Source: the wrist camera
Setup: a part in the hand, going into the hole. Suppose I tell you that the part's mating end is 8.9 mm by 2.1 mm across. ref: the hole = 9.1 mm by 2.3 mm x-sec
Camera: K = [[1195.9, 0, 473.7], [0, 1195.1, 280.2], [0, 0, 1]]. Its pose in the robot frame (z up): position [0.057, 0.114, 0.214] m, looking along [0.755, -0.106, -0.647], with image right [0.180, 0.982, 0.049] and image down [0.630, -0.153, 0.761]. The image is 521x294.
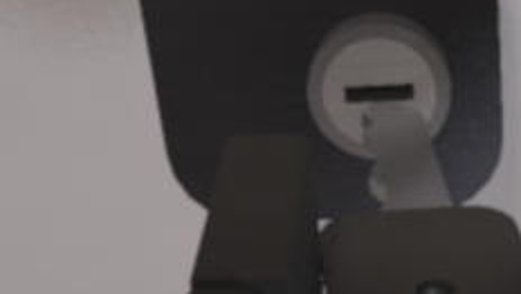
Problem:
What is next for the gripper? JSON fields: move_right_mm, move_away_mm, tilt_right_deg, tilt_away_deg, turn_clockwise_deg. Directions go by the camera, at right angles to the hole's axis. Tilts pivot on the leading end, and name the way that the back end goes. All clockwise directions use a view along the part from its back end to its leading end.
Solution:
{"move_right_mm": -0.7, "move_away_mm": -1.2, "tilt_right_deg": -8, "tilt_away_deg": -3, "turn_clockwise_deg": -3}

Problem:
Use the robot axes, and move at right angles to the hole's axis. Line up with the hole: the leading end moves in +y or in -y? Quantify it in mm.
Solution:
-y, 0.3 mm

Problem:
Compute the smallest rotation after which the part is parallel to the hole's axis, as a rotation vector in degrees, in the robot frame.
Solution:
[7, -5, 3]

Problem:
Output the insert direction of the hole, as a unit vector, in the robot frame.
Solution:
[0.36, -0.06, -0.93]
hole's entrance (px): [379, 93]
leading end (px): [383, 108]
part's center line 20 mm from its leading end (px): [402, 178]
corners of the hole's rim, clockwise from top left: [343, 86], [413, 83], [414, 99], [345, 103]
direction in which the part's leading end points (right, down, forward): [-0.17, -0.52, 0.83]
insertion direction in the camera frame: [-0.04, -0.47, 0.88]
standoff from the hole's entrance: 2.4 mm
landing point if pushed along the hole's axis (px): [383, 102]
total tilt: 9°
